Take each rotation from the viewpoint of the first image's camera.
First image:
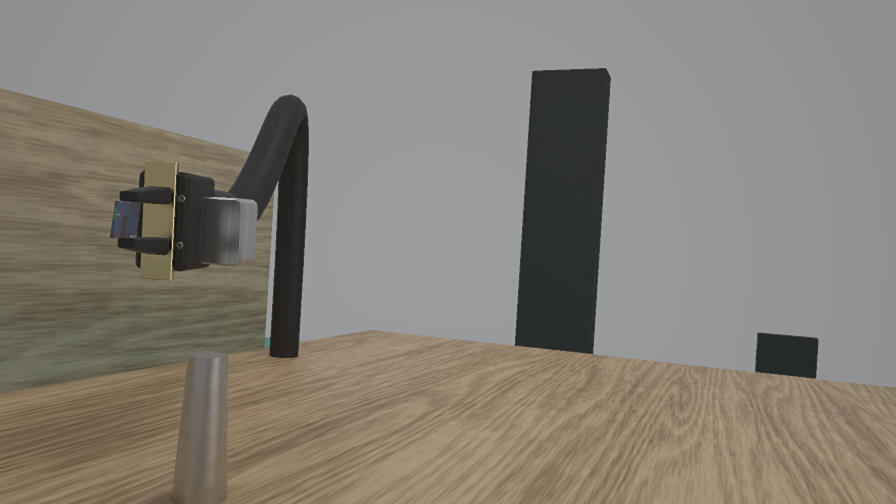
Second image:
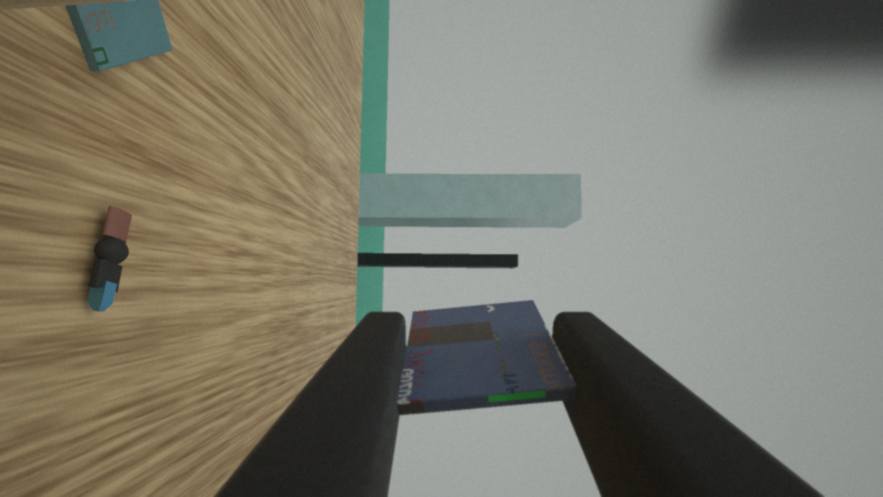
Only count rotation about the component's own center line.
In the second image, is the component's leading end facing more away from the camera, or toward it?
Away
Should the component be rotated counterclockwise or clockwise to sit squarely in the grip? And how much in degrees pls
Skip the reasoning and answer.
6° counterclockwise
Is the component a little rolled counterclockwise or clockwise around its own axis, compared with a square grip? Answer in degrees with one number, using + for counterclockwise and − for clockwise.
-6
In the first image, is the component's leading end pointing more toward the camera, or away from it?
Toward
